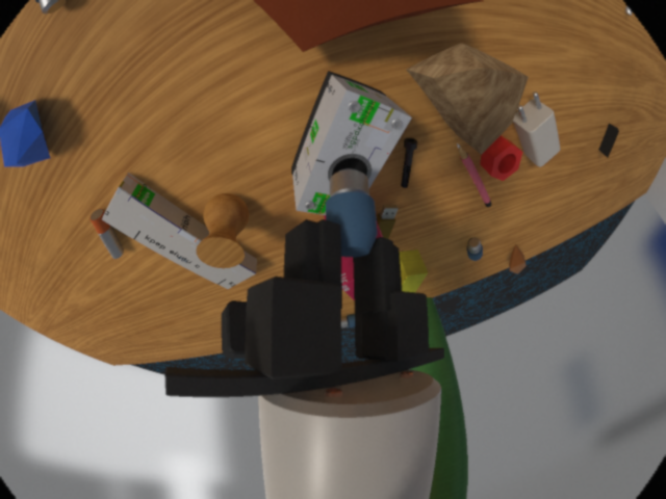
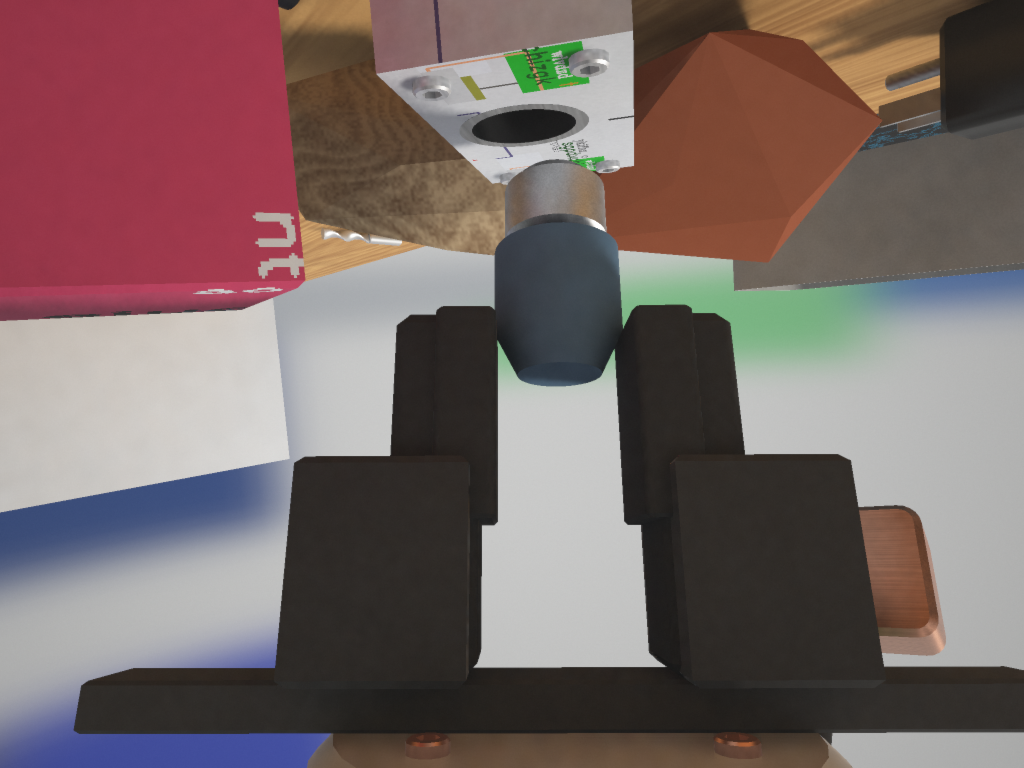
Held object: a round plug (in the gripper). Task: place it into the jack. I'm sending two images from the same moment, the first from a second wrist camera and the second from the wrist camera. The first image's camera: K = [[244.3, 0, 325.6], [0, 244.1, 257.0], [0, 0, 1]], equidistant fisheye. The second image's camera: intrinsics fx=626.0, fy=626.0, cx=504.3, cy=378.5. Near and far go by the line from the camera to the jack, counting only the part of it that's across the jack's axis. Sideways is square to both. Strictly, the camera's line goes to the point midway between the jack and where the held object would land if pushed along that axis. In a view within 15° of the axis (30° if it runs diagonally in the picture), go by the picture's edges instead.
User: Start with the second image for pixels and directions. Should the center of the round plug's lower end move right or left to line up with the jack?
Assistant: Left
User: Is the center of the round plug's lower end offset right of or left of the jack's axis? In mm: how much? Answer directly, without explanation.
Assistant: Right, 4 mm
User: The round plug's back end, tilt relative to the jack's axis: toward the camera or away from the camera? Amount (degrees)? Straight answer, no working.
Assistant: Toward, 21°
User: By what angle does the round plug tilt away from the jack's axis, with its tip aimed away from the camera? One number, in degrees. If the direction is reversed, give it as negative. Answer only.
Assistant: 21
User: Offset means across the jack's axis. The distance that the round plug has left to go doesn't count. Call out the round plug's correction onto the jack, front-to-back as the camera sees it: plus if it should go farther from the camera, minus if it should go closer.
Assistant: -2 mm
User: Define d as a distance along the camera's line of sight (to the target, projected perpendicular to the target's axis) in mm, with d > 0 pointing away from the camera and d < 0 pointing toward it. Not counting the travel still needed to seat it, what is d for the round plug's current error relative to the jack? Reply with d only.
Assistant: 2
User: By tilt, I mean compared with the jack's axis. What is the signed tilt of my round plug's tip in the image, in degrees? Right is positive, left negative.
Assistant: 2°
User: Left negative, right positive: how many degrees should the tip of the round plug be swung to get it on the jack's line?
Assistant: -2°
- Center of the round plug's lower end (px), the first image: x=348, y=176
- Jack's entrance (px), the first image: x=350, y=173
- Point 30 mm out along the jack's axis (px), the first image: x=366, y=215
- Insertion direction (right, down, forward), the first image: [-0.15, -0.80, 0.58]
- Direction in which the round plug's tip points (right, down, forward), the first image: [0.00, -0.96, 0.28]
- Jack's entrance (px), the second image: x=523, y=127
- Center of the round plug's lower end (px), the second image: x=553, y=180
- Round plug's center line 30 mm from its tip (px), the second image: x=558, y=346
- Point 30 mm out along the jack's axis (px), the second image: x=536, y=307
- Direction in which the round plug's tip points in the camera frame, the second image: [0.00, -0.96, 0.28]
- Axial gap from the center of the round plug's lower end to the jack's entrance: 9 mm
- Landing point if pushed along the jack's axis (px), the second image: x=550, y=128
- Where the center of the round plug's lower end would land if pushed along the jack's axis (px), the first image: x=344, y=166
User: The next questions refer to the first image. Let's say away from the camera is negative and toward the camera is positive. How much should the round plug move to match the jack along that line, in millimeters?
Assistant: -5 mm
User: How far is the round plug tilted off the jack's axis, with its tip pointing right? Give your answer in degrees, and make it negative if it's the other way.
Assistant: 15
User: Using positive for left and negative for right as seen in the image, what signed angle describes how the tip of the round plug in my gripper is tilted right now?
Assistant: -15°
